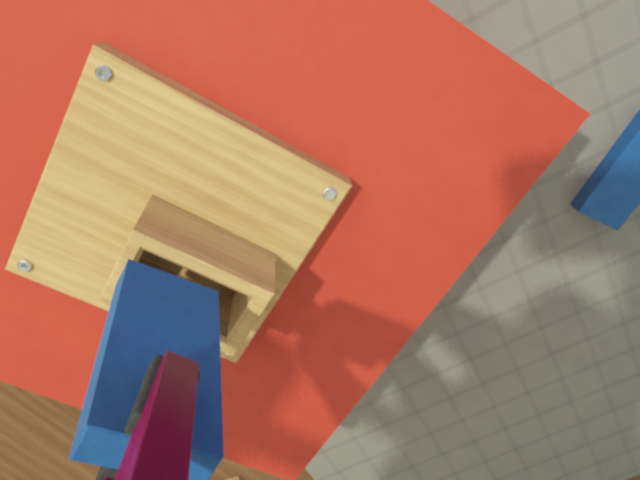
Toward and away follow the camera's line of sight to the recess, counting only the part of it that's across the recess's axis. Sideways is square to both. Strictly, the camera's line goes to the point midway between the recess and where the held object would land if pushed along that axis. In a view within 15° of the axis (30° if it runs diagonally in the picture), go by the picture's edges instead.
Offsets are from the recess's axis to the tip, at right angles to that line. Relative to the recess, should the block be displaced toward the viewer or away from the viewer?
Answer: Away from the viewer
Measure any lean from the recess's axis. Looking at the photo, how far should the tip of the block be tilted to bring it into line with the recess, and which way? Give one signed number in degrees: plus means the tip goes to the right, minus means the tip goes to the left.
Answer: 7°
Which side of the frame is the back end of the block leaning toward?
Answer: Right
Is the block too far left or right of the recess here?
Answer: left
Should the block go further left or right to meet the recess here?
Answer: right
